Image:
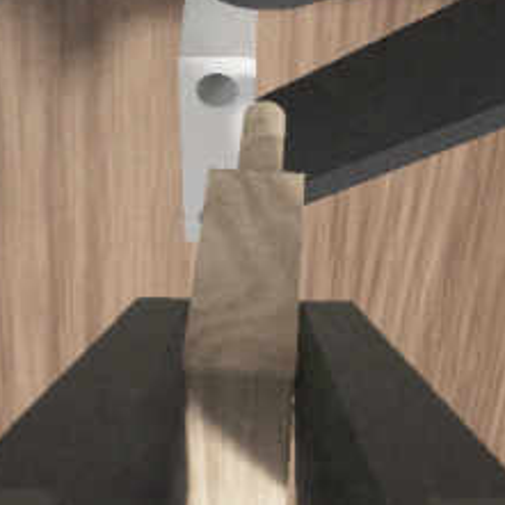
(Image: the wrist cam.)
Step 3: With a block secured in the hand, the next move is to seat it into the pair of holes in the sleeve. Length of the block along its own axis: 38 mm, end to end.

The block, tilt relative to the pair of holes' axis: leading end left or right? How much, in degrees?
right, 3 deg
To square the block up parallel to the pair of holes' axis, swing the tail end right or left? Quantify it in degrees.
right, 3 deg
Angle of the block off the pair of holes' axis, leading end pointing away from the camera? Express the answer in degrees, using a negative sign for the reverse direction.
-4
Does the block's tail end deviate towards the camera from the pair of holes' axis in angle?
no
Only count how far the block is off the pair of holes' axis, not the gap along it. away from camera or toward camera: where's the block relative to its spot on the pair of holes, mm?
toward camera, 2 mm
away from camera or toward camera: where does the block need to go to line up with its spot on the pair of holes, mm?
away from camera, 2 mm
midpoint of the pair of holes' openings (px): (217, 157)
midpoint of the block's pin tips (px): (262, 178)
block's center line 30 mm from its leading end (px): (243, 397)
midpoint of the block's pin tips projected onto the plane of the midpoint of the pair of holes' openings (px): (262, 147)
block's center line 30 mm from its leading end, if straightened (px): (263, 385)
